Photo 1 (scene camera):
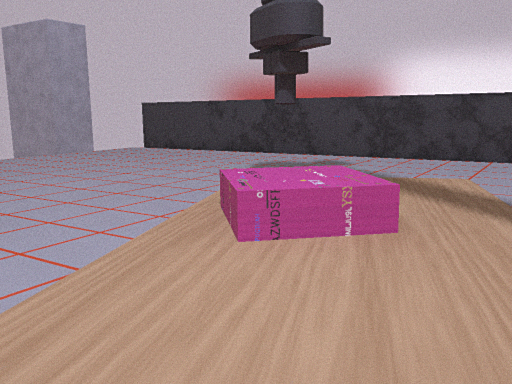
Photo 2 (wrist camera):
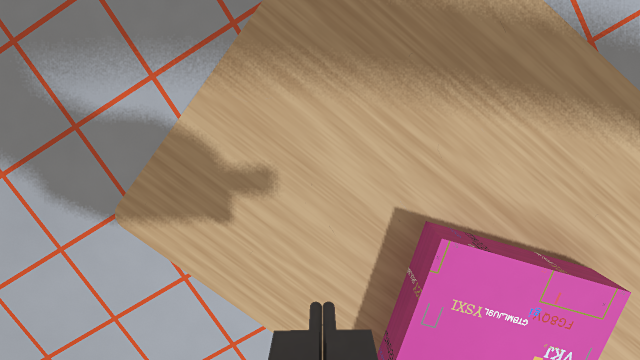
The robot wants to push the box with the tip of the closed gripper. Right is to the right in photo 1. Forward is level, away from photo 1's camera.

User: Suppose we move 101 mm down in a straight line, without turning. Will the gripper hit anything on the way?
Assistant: Yes
